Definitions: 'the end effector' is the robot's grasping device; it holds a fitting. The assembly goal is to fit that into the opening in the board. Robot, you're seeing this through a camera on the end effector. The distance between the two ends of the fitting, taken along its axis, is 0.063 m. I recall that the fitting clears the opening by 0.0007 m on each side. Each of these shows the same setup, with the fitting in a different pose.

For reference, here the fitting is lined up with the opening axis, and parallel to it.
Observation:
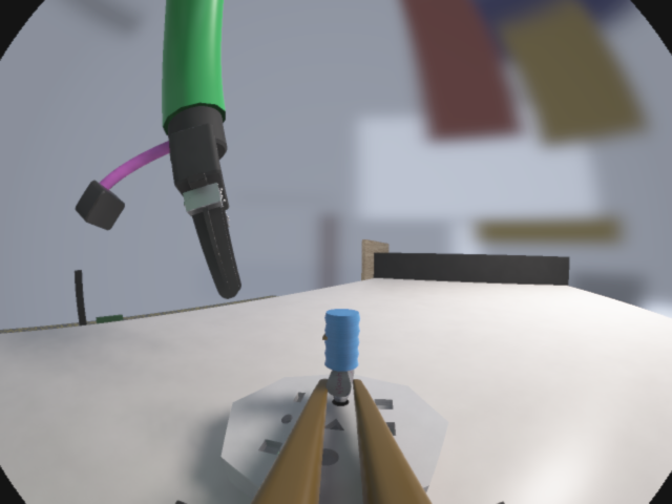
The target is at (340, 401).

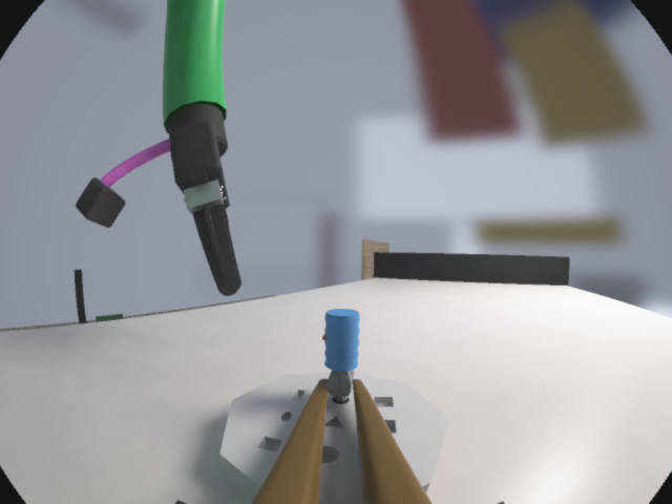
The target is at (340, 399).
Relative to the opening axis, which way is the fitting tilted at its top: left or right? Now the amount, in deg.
0°

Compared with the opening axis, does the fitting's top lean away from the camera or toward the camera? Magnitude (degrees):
0°

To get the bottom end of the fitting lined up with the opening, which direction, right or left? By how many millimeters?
0 mm

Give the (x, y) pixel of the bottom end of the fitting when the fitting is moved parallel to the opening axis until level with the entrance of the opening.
(340, 399)

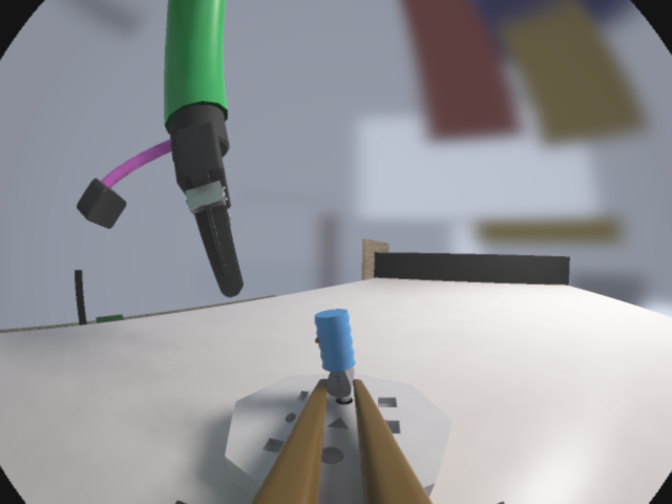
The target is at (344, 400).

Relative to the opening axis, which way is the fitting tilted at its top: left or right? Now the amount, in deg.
Left, 9°

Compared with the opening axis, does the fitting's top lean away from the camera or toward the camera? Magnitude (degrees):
Toward, 1°

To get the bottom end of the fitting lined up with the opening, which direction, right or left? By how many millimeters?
0 mm

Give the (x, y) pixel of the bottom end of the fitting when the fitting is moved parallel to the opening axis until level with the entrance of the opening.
(344, 400)

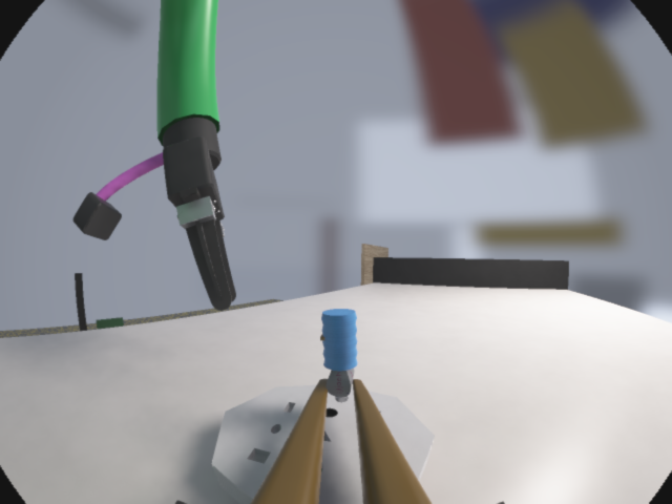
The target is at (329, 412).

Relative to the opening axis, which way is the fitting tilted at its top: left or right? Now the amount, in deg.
Left, 3°

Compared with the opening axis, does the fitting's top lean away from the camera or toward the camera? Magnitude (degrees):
0°

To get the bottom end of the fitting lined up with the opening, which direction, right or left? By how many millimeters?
Left, 8 mm

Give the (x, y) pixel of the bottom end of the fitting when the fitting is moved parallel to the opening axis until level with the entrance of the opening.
(341, 413)

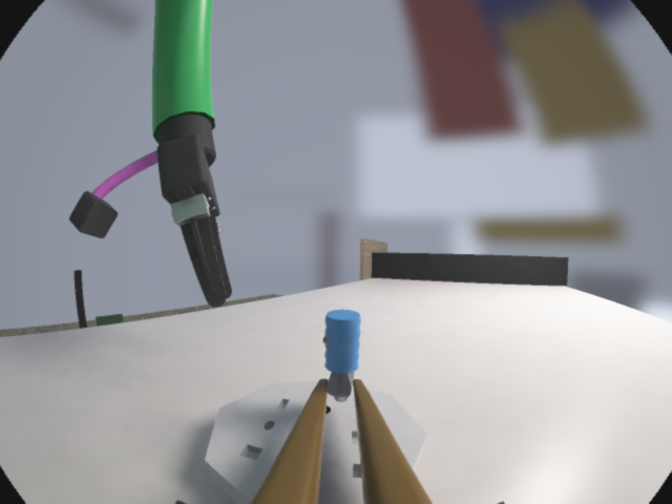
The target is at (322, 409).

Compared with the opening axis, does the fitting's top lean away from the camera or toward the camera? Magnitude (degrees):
Toward, 4°

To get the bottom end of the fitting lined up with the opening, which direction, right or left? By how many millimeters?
Left, 13 mm

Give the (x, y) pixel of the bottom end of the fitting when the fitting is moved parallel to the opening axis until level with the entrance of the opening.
(340, 410)

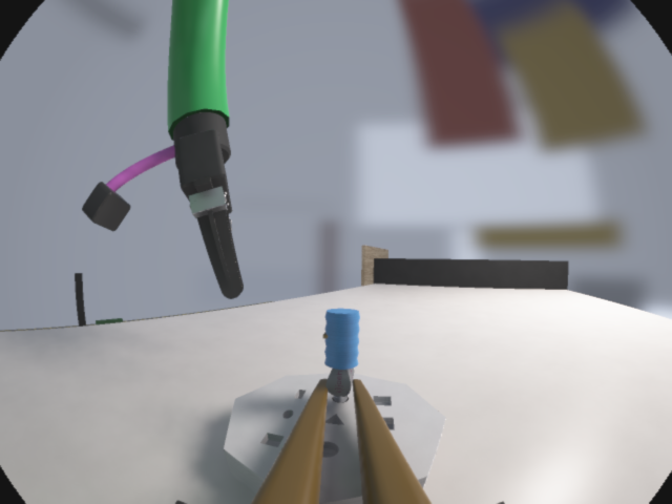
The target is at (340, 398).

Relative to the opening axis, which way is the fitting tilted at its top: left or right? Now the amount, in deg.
0°

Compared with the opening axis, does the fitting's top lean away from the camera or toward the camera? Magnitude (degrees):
Away, 2°

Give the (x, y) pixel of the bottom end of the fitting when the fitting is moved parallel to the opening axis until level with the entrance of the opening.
(340, 402)

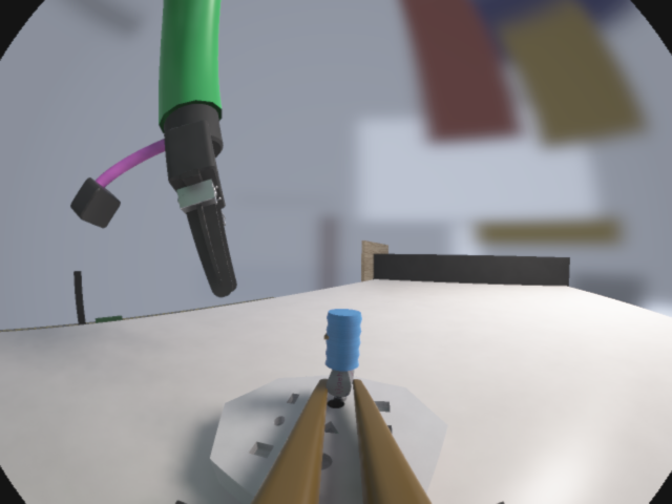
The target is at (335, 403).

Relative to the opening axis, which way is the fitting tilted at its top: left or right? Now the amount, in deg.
Right, 2°

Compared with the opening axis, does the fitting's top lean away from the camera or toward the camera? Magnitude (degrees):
0°

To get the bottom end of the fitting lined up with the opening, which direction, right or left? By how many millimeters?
Left, 3 mm

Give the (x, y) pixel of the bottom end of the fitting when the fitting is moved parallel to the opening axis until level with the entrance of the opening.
(339, 399)
